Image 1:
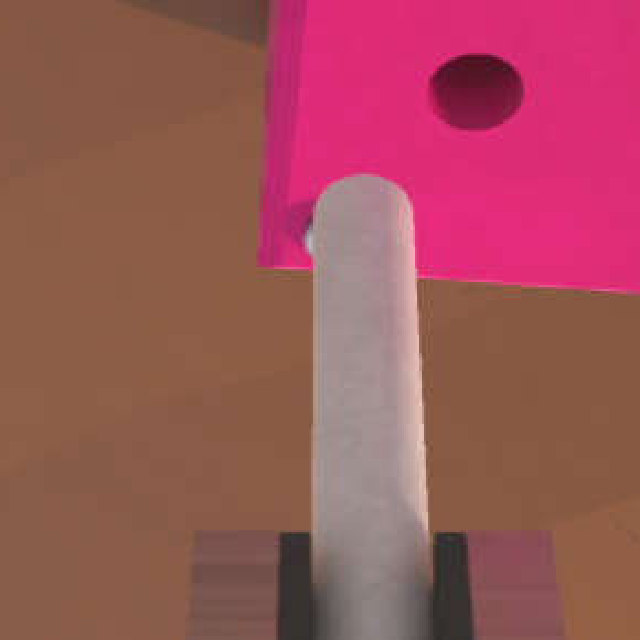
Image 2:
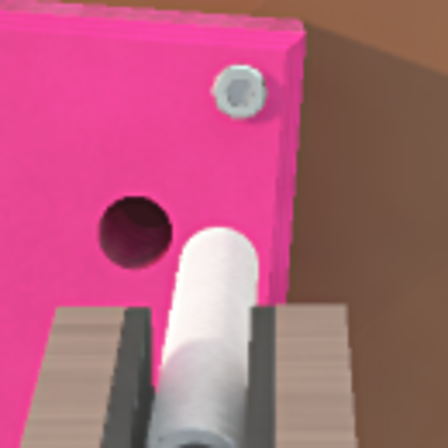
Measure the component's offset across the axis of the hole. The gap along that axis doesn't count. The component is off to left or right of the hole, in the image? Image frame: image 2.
Right

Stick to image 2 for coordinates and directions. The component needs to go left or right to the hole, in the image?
Left

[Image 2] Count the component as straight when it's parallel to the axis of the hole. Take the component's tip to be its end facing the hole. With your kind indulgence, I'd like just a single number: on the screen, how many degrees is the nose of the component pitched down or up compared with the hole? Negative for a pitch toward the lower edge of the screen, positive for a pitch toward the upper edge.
+6°

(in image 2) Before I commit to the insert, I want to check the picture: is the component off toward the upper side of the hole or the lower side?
It's off toward the lower side in the picture.

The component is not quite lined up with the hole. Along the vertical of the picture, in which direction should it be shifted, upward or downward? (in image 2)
Upward

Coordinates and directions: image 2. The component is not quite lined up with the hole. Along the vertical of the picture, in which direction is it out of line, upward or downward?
Downward
